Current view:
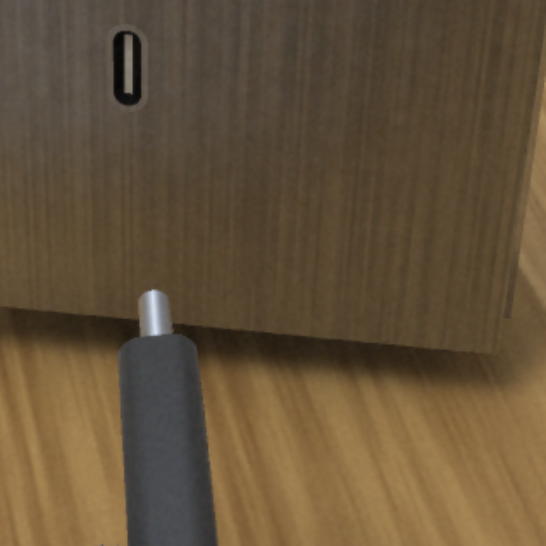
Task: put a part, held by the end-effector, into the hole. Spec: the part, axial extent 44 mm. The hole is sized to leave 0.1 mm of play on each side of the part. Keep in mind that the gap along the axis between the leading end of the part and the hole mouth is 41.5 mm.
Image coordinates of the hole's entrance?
(127, 68)

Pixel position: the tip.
(157, 328)

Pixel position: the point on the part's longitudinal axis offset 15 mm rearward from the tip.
(166, 447)

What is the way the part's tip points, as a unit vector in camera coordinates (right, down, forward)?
[-0.18, -0.64, 0.74]

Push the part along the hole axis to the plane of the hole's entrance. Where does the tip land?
(218, 72)

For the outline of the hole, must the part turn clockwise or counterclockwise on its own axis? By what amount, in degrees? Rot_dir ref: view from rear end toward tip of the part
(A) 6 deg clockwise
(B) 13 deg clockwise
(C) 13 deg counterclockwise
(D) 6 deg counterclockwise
A

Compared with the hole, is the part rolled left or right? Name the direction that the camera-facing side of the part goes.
left

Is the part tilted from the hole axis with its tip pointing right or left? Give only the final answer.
left

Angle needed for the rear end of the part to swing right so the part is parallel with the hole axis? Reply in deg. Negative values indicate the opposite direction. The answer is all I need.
-11
